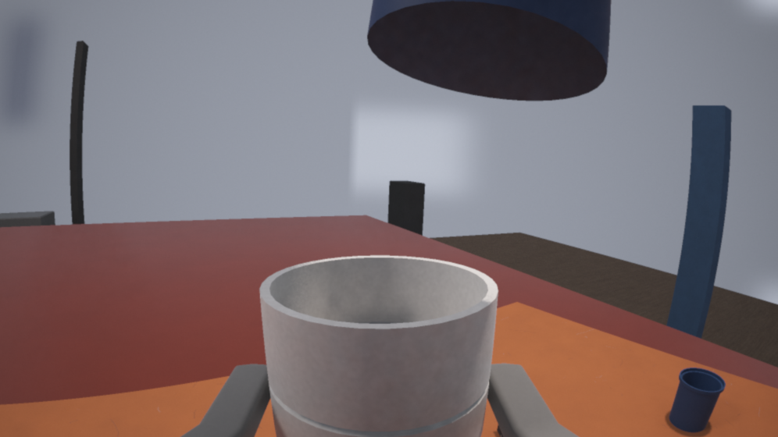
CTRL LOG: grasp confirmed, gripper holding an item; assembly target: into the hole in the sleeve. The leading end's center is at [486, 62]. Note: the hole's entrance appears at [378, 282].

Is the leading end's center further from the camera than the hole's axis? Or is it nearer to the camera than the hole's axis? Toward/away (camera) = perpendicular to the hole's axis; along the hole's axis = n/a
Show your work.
Leading end at [486, 62], hole at [378, 282]
Gap along the axis ≈ 28.8 mm
Pushed straight in, it lands at [481, 304]
Its miss has a component of 20.0 px nearer to the camera
Scale that way ≈ 2.38 px/mm
Offset = 20.0 / 2.38 = 8.4 mm
Answer: nearer
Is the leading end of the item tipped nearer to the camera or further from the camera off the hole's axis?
nearer
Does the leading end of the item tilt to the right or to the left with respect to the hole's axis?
left
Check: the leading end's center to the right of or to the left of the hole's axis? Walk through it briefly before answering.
Leading end at [486, 62], hole at [378, 282]
Gap along the axis ≈ 28.8 mm
Pushed straight in, it lands at [481, 304]
Its miss has a component of 102.9 px to the right
Scale that way ≈ 7.62 px/mm
Offset = 102.9 / 7.62 = 13.5 mm
Answer: right
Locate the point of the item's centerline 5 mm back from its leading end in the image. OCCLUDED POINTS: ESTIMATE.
[490, 24]
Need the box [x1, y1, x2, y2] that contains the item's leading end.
[367, 1, 606, 101]
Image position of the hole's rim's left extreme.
[276, 277]
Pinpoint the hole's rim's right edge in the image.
[487, 284]
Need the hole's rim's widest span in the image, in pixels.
218 px
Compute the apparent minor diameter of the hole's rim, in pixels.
66 px
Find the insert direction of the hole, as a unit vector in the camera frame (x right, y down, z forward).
[0.00, 0.99, 0.15]
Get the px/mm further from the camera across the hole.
2.2
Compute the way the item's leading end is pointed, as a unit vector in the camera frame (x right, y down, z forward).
[-0.17, 0.98, 0.05]
